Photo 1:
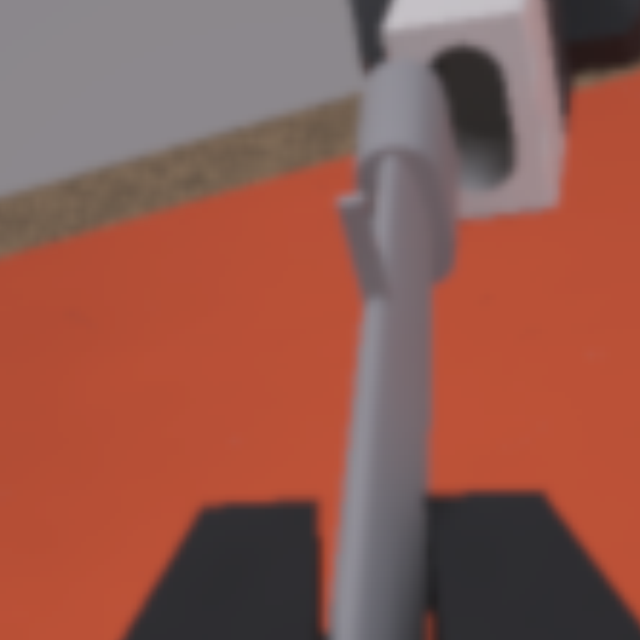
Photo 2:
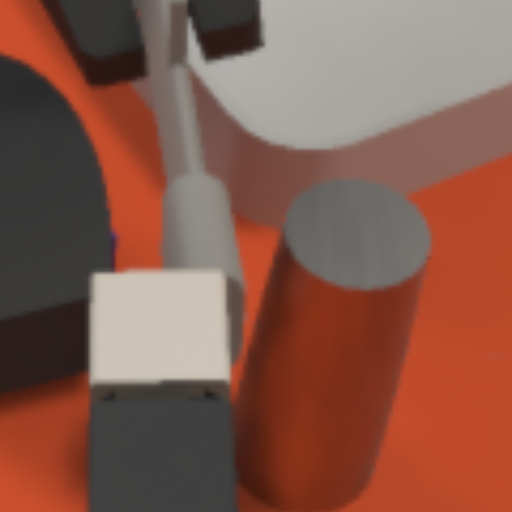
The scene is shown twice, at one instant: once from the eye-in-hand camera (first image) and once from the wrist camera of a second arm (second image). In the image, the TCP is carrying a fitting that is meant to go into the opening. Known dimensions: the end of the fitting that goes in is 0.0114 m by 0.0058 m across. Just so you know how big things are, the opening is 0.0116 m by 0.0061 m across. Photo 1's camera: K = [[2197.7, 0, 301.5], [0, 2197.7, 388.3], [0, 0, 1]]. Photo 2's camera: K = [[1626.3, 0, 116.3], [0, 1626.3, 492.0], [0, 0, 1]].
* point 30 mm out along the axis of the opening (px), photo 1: (425, 293)
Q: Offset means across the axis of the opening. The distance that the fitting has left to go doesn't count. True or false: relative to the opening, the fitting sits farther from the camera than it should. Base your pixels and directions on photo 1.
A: True
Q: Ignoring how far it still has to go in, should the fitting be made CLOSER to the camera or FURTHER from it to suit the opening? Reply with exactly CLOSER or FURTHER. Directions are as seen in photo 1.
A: CLOSER
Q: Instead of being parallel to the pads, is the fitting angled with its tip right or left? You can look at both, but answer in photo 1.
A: right
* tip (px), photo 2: (210, 326)
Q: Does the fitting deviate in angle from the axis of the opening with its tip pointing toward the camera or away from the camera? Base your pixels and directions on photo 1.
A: toward
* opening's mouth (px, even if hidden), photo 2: (159, 338)
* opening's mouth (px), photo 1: (470, 119)
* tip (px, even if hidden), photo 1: (411, 125)
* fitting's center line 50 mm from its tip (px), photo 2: (161, 27)
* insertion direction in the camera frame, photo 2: [0.00, 0.78, -0.62]
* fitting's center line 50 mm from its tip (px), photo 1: (386, 544)
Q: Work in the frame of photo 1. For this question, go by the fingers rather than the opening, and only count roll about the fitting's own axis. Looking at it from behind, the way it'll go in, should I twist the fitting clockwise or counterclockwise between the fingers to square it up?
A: clockwise
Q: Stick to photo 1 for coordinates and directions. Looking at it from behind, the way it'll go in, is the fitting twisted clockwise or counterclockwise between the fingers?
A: counterclockwise
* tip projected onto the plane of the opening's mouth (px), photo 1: (412, 121)
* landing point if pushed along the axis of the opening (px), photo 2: (210, 333)
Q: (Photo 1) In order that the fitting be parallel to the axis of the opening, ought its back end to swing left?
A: yes
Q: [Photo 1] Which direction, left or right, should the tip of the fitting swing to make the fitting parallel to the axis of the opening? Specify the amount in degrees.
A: right, 6°
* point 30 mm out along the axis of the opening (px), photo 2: (154, 109)
